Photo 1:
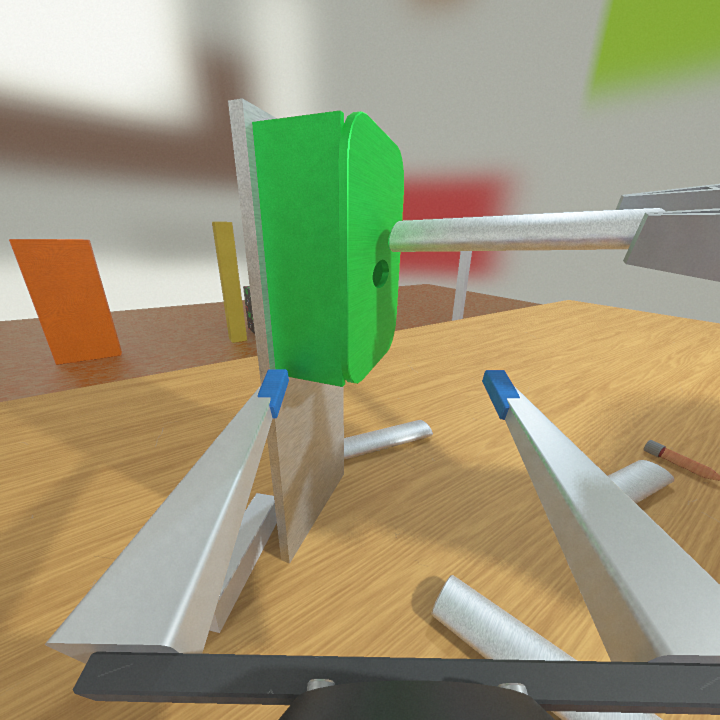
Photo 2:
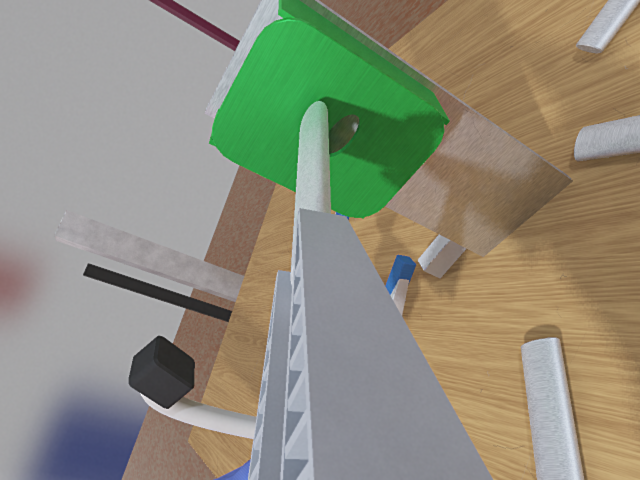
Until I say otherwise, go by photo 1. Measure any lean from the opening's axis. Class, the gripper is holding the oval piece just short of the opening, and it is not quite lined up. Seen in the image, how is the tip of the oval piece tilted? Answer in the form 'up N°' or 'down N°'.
down 2°
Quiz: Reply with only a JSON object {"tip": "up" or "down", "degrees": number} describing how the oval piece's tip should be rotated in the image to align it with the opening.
{"tip": "up", "degrees": 2}
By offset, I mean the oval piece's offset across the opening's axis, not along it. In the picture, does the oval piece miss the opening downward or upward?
It misses upward in the picture.
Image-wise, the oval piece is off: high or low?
High
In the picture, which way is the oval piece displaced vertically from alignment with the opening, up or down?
Up
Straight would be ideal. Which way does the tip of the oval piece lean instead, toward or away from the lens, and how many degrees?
Away from the lens, 2°
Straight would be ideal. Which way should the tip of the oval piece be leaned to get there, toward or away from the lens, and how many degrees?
Toward the lens, 2°
